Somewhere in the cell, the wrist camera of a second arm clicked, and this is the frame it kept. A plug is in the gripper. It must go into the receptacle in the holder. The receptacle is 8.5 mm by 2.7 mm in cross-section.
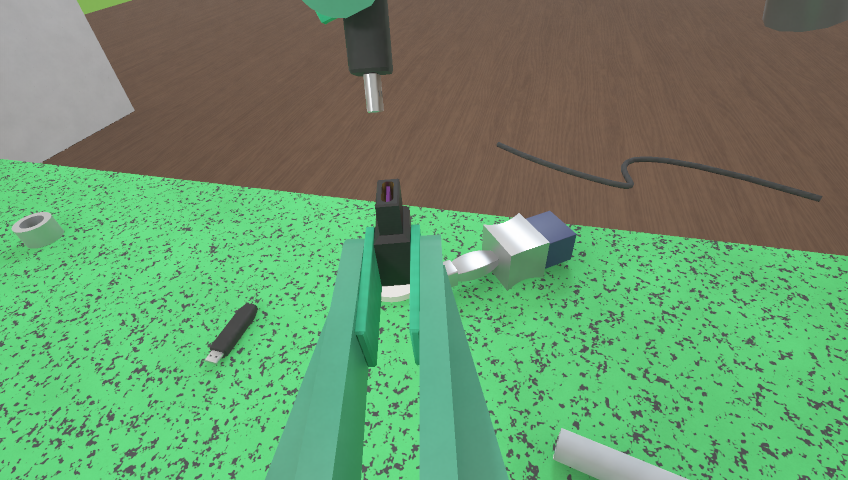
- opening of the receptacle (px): [387, 191]
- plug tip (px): [375, 112]
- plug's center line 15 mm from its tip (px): [367, 27]
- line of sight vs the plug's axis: 89.4 deg
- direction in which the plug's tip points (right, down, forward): [0.06, 0.95, 0.31]
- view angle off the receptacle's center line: 58.3 deg
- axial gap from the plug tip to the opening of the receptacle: 18.2 mm
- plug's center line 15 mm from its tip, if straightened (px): [363, 28]

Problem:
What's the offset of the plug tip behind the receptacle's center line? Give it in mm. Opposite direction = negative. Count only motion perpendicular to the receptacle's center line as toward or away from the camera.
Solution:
0.0

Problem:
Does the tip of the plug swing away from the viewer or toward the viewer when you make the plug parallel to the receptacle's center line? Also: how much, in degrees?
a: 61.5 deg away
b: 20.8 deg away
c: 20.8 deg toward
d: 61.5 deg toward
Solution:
b

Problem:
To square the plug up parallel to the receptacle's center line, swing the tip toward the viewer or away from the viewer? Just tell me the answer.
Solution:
away

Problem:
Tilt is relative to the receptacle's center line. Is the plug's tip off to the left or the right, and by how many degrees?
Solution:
The left, 3.1°
